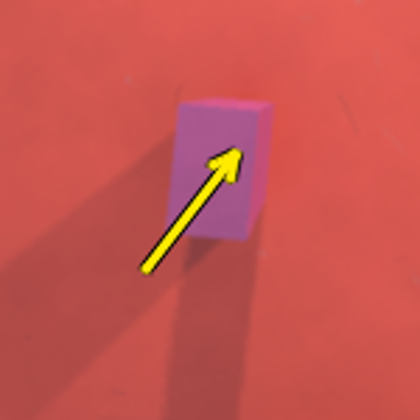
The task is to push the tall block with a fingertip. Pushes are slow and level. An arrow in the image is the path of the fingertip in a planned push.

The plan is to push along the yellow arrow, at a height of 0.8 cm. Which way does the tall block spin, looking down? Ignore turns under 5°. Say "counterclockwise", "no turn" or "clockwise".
no turn
